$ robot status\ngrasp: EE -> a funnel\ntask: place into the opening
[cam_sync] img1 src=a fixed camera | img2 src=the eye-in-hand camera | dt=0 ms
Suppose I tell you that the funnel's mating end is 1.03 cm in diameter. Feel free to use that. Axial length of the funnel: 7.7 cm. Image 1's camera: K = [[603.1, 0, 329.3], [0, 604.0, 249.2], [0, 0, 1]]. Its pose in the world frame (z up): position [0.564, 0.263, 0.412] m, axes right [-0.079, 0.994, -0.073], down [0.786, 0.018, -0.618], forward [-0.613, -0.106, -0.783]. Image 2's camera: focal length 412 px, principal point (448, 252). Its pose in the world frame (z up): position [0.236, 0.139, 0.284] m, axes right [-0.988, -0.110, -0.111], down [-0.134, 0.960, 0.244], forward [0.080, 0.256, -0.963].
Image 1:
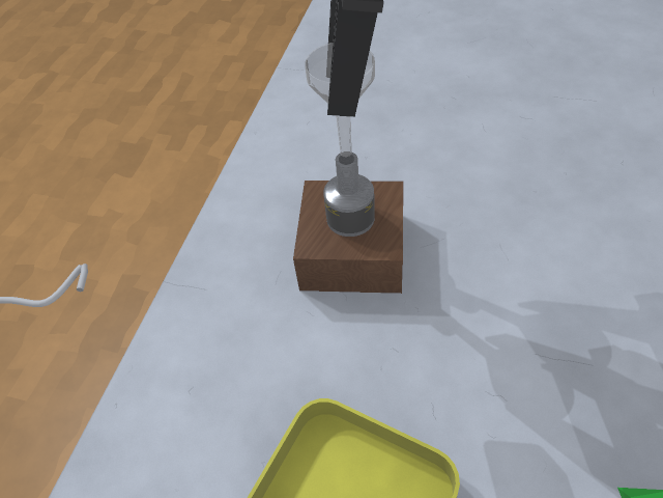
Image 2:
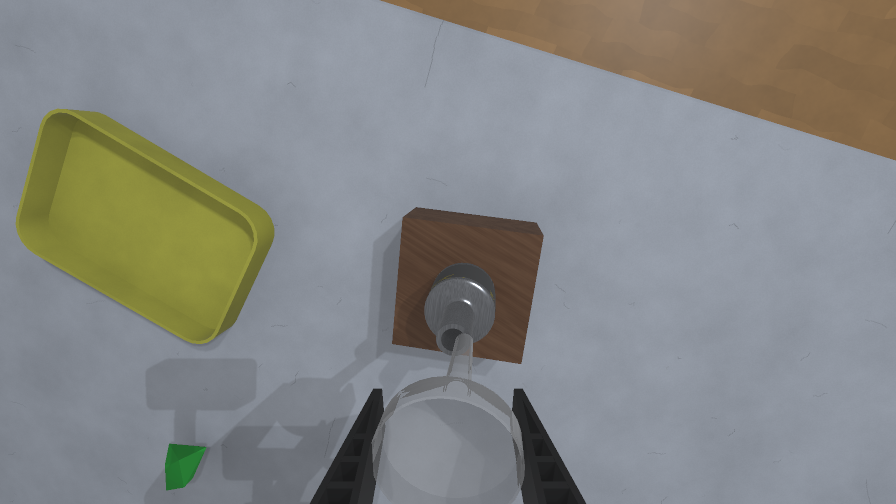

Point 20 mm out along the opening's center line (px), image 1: (345, 138)
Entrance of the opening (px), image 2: (453, 340)
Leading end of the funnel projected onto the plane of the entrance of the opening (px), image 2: (464, 340)
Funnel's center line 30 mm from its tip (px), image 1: (343, 120)
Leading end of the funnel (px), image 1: (346, 153)

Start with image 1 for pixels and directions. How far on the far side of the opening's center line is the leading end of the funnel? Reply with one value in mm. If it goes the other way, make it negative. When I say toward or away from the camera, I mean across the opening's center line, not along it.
+5.2
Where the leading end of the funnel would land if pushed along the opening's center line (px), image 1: (346, 154)
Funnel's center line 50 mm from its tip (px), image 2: (454, 407)
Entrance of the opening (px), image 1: (346, 159)

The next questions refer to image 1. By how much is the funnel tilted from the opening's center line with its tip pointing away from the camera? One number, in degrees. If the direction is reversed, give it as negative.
0
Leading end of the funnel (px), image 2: (464, 341)

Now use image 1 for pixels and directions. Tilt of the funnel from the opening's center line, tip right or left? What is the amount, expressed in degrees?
0 degrees
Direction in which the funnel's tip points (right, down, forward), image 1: [0.07, 0.62, 0.78]
